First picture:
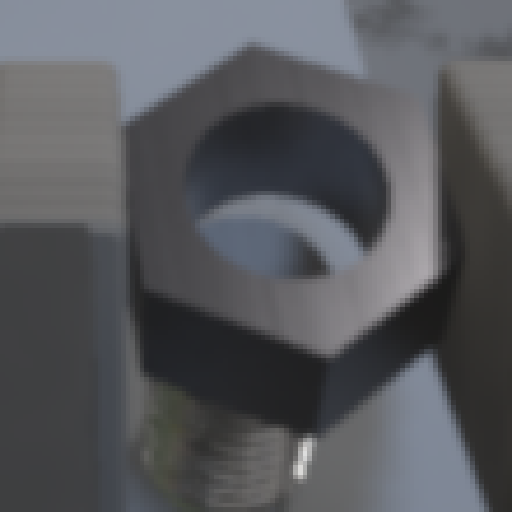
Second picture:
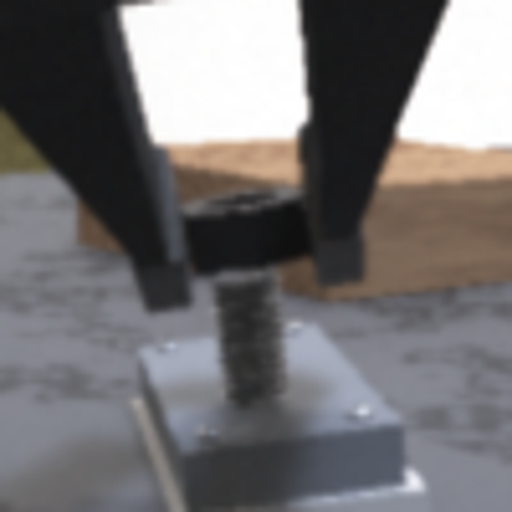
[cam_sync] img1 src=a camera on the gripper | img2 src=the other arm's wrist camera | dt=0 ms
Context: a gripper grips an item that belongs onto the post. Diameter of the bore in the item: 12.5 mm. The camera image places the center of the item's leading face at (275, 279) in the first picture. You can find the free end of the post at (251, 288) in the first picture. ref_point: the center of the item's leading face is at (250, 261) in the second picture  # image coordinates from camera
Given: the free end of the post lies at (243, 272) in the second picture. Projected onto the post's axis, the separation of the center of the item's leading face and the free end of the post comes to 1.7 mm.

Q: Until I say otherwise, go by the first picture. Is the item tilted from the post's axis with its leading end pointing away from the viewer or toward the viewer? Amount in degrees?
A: 1 degree away
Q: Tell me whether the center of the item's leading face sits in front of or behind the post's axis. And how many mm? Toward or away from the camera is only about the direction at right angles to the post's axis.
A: 0 mm
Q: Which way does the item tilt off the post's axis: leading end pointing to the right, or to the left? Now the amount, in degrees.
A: 2 degrees right
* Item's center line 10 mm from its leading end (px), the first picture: (287, 189)
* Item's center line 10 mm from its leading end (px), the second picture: (241, 201)
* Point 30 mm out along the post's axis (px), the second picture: (222, 89)
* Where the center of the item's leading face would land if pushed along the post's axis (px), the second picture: (251, 271)
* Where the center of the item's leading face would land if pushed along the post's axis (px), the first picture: (272, 293)
